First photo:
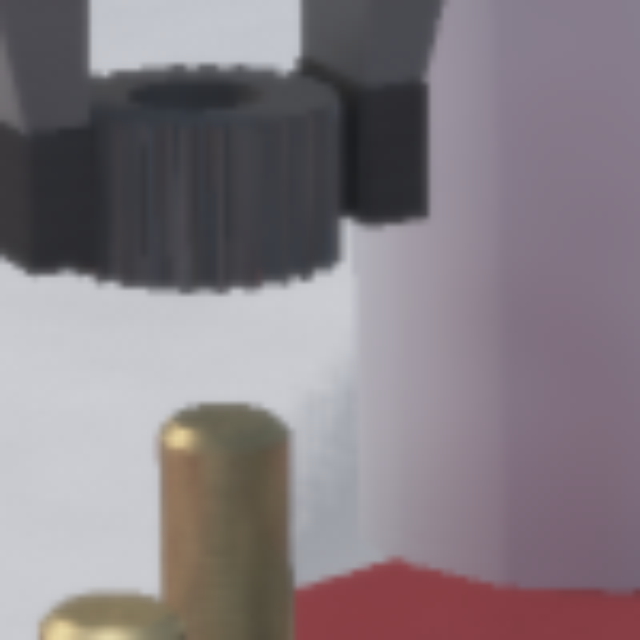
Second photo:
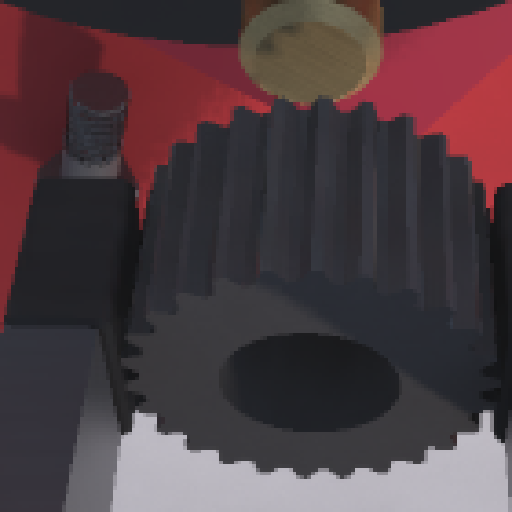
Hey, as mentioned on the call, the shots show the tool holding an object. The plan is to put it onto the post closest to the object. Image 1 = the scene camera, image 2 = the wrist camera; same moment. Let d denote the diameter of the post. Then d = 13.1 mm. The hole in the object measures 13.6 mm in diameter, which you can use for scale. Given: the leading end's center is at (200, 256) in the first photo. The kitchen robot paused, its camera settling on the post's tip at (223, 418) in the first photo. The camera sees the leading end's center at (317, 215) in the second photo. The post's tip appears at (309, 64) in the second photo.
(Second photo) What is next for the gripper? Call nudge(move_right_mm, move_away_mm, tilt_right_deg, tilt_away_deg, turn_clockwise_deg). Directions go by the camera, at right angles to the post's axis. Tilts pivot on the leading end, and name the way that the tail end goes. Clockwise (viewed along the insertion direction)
nudge(-1.1, -2.4, 1, -1, 0)
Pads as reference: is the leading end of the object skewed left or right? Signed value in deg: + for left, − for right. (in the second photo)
-1
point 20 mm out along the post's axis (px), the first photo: (219, 220)
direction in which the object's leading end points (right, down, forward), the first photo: [0.02, 1.00, 0.08]
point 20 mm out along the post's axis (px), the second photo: (302, 234)
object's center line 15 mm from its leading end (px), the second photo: (310, 370)
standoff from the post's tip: 15.9 mm
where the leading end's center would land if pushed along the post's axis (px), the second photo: (321, 83)
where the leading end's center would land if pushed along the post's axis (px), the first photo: (203, 413)
